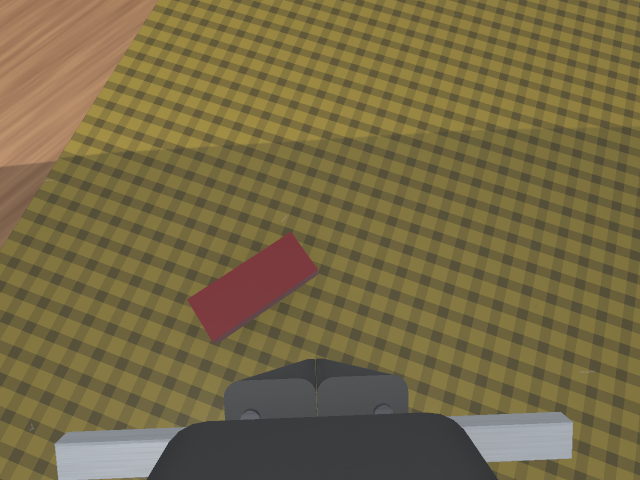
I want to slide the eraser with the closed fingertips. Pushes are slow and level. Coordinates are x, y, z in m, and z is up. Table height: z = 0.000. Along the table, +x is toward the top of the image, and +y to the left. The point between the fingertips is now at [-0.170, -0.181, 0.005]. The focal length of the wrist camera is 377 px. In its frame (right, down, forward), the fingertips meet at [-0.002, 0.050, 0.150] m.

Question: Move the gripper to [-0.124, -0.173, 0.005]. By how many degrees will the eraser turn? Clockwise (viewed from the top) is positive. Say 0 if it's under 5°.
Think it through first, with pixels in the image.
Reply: The push goes from [315, 364] to [297, 251].
In the image, it goes mostly up.
The center of mass is at [255, 286].
The push's line passes right of the center of mass.
Pushing up, right of the center of mass, turns it counterclockwise.
Answer: -29
